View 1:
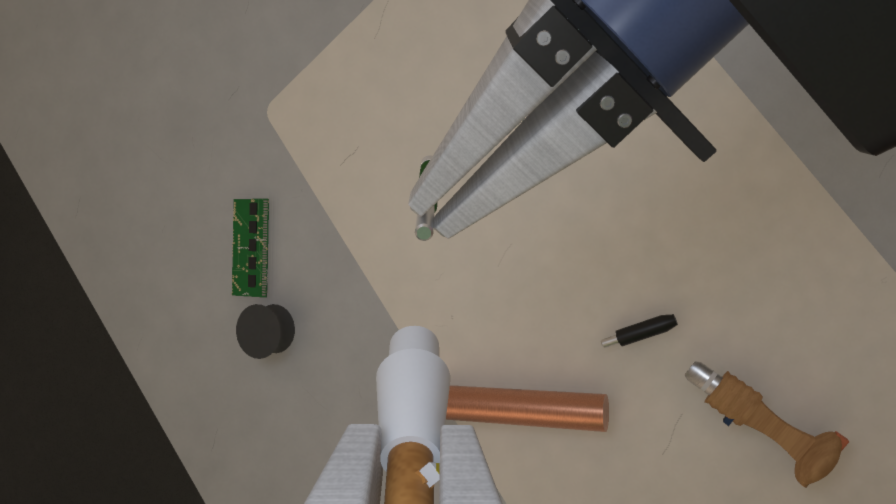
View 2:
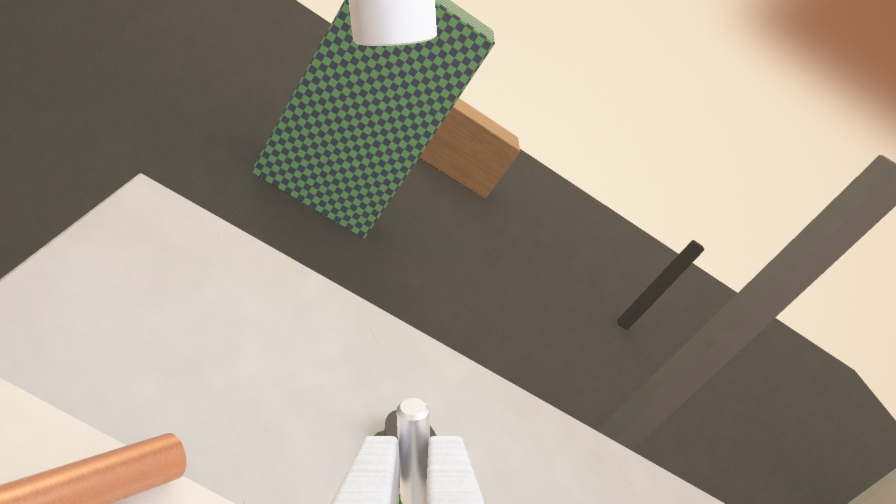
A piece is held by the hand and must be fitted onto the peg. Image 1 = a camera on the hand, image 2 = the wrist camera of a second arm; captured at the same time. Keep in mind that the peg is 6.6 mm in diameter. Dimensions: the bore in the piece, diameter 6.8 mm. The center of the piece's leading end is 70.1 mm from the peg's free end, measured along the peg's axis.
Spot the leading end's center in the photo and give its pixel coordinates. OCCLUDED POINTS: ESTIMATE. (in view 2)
[395, 39]
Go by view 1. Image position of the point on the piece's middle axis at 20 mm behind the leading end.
[412, 397]
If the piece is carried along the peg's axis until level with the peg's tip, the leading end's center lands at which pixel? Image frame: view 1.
[423, 237]
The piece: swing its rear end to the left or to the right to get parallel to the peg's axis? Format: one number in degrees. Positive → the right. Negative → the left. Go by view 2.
3
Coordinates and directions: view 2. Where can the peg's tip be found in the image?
[412, 406]
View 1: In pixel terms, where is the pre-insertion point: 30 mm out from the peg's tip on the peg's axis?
[420, 270]
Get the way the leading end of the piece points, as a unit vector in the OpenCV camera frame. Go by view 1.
[-0.03, -0.46, 0.89]
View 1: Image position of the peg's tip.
[423, 233]
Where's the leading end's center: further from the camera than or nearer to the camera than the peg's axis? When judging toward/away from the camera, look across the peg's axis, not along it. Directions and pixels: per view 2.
further
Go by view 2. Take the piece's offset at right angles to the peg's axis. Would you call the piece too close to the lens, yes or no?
No
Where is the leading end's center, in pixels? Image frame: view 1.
[414, 345]
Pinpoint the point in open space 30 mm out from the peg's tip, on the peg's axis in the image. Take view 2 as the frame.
[408, 274]
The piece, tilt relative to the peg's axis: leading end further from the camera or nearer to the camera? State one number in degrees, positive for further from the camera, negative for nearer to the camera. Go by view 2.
-1
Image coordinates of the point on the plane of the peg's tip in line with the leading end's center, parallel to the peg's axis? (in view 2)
[408, 402]
